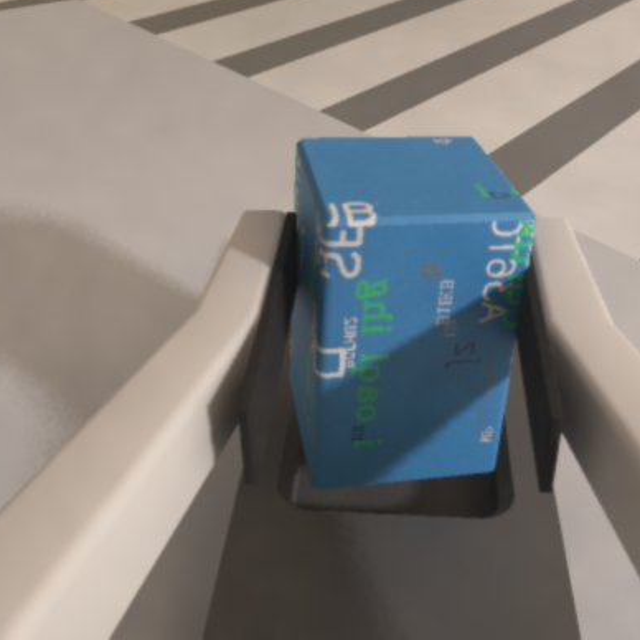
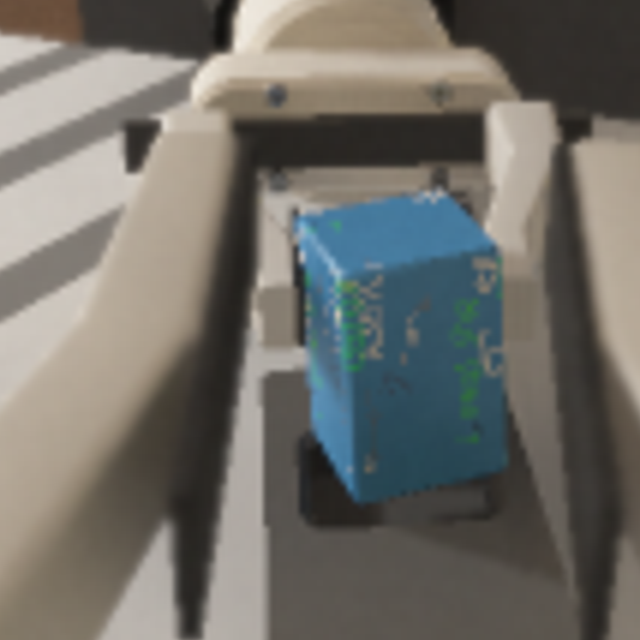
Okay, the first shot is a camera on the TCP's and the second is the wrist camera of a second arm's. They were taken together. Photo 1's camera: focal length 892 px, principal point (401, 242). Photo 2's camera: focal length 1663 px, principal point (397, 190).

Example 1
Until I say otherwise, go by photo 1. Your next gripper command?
Swing the held block's upper end 2° to the near side, pivoting on its tip. Twist it 14° clockwise, as seen from its upper end. Move the held block 1.7 mm right and 1.6 mm to the far side. Then slide it straight in.
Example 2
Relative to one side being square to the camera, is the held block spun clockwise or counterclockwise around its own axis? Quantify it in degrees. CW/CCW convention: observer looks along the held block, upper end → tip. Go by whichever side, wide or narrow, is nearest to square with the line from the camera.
Counterclockwise, 16°
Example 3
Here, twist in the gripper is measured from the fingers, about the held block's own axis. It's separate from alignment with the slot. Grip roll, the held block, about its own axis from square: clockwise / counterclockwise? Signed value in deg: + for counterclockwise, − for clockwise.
14
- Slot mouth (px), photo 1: (397, 431)
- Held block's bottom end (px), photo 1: (386, 423)
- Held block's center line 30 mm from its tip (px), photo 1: (402, 240)
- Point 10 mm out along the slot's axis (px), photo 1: (400, 377)
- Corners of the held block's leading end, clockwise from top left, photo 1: (293, 379), (443, 368), (490, 471), (316, 489)
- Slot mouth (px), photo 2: (398, 471)
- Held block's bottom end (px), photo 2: (407, 450)
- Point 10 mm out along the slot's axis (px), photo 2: (397, 416)
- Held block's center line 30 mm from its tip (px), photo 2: (398, 285)
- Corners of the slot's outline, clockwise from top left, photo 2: (306, 434), (474, 422), (499, 512), (313, 525)
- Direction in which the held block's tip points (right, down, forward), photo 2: [0.05, 0.92, 0.39]
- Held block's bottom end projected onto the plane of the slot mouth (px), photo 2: (408, 465)
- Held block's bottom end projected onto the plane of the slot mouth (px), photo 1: (385, 437)
